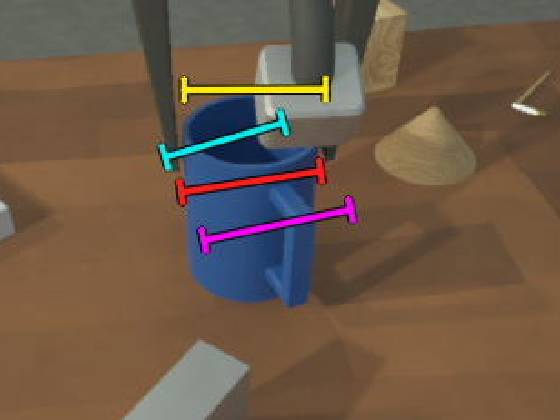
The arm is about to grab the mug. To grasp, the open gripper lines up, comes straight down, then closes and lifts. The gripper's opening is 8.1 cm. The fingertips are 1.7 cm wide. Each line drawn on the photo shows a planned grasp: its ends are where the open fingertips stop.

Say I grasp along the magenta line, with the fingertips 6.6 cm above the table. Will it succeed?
Yes
